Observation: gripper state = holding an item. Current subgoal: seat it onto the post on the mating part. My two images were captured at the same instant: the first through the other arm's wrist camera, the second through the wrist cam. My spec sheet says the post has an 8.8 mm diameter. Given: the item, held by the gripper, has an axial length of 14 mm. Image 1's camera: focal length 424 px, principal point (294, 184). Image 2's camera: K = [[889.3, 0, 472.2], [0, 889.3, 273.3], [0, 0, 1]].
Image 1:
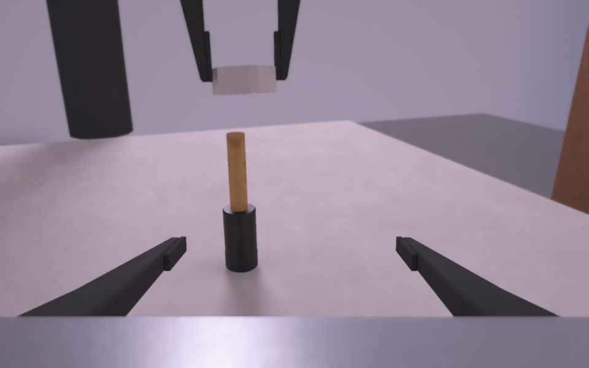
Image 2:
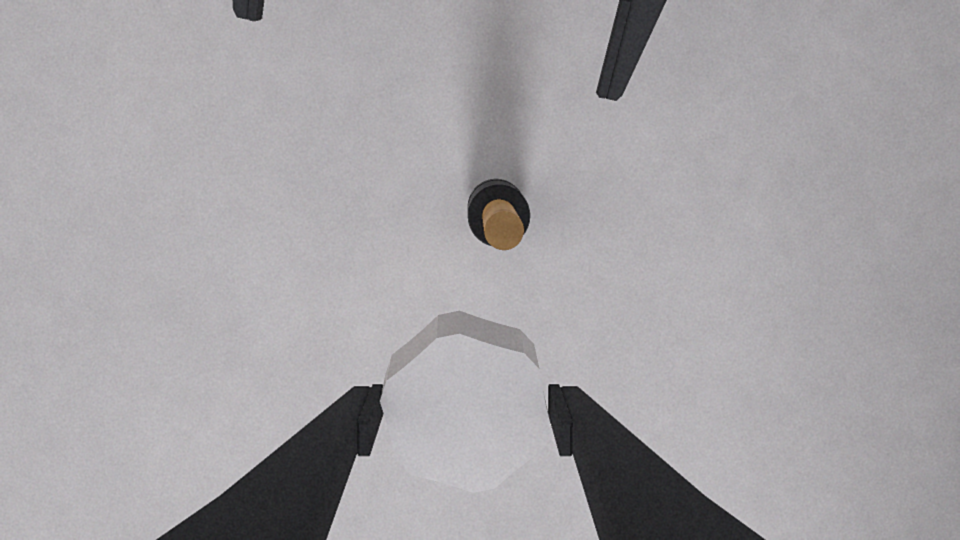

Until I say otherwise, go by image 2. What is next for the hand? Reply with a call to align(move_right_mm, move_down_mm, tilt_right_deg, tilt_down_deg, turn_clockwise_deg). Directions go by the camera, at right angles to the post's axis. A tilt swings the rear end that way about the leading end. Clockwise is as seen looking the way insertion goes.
align(8.4, -31.8, -1, -8, 0)
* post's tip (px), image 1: (235, 133)
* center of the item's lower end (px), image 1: (245, 94)
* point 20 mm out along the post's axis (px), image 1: (233, 91)
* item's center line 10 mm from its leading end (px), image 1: (243, 75)
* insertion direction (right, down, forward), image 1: [0.00, 0.94, 0.33]
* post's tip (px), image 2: (504, 230)
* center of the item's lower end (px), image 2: (466, 386)
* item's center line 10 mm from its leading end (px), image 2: (466, 407)
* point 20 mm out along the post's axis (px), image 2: (507, 240)
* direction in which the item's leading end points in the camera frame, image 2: [-0.01, -0.29, 0.96]
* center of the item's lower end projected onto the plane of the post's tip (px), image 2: (466, 369)
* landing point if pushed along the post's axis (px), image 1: (246, 120)
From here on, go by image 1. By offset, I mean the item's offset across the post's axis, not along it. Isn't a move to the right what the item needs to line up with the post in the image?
No
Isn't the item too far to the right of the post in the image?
Yes
